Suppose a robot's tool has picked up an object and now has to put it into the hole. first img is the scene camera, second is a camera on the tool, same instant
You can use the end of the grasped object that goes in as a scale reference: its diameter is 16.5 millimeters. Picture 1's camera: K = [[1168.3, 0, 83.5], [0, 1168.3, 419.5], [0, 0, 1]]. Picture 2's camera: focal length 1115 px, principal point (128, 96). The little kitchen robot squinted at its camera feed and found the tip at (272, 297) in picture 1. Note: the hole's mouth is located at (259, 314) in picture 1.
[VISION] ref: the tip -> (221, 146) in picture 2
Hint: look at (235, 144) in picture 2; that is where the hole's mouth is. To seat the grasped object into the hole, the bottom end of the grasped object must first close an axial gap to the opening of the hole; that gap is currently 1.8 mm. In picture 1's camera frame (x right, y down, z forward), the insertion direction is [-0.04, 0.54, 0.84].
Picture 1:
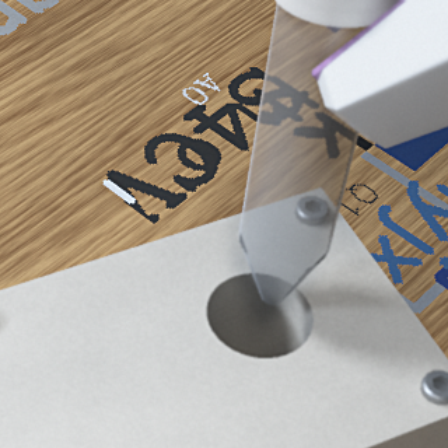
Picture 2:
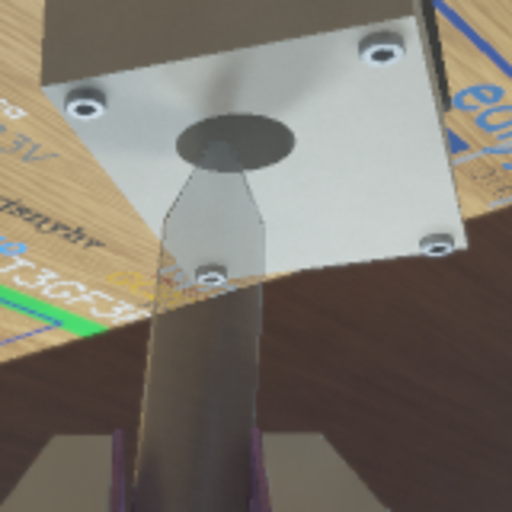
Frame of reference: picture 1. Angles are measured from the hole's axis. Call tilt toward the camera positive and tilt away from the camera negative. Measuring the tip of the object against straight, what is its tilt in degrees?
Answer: +6°
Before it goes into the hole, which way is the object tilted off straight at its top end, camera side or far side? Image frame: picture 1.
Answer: Far side
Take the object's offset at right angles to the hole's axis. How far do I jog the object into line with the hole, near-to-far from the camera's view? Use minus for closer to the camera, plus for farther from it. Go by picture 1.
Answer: -3.4 mm
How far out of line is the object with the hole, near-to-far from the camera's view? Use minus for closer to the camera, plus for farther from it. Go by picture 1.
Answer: +3.4 mm
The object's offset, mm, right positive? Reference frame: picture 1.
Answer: 1.4 mm
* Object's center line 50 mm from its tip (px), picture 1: (319, 69)
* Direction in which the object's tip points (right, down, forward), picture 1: [-0.02, 0.63, 0.78]
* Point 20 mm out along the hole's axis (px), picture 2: (241, 253)
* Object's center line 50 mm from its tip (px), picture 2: (195, 449)
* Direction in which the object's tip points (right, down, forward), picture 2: [0.12, -0.85, 0.52]
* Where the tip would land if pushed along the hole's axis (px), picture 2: (220, 137)
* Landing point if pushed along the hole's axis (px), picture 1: (270, 303)
